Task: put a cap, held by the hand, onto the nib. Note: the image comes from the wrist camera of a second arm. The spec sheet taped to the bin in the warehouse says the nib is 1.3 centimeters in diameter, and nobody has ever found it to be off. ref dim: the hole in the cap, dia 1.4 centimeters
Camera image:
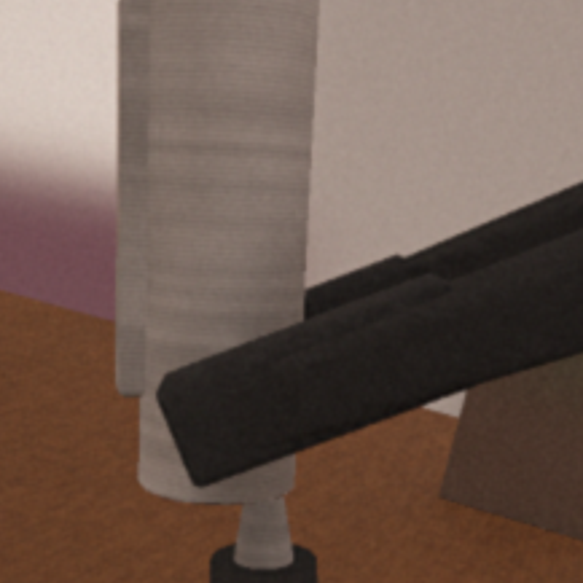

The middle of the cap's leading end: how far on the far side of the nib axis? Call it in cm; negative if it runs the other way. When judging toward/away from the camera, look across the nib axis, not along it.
-0.30
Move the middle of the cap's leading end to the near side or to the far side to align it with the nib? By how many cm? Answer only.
far side, 0.30 cm
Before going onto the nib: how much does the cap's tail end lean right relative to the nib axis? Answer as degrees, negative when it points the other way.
2
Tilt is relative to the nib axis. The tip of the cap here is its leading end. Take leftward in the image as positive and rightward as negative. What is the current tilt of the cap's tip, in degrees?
2°
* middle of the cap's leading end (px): (216, 483)
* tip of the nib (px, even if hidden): (264, 485)
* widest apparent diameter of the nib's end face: 36 px
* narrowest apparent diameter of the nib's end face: 10 px
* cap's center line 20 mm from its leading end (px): (223, 289)
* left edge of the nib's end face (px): (245, 485)
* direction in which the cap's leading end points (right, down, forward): [-0.05, 0.96, 0.28]
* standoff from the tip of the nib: 0.11 cm
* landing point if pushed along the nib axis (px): (216, 493)
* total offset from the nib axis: 0.58 cm
